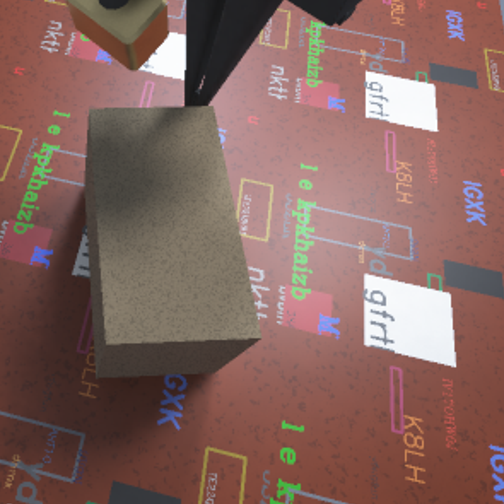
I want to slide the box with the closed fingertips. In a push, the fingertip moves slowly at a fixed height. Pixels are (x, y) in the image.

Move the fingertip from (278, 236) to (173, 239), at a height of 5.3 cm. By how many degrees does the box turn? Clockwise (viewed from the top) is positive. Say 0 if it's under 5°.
0
